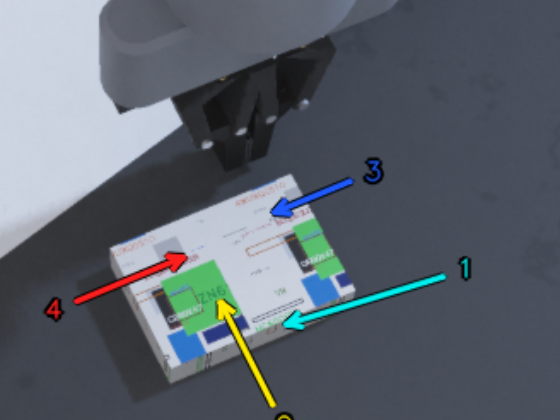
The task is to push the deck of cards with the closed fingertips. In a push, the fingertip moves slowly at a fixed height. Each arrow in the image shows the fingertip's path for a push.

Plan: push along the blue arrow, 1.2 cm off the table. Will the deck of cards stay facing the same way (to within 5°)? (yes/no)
no

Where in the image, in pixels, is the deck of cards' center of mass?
[231, 277]

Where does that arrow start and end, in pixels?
From [350, 181] to [274, 212]
